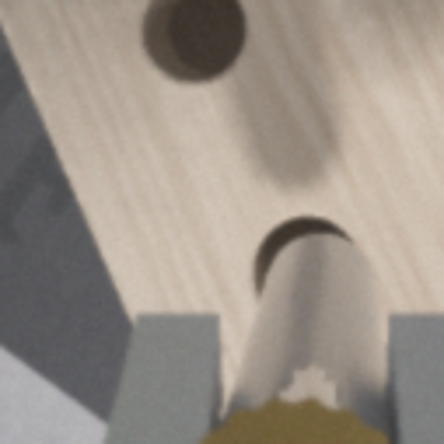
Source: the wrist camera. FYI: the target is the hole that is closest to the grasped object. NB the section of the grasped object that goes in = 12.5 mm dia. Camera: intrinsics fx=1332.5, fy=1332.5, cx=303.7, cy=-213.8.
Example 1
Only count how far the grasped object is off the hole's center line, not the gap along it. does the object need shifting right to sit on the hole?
no

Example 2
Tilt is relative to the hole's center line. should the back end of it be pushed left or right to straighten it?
right

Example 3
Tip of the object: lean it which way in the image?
Left

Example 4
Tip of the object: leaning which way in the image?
Right

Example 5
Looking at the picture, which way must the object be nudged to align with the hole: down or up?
Down

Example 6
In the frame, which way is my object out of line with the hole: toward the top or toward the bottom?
top
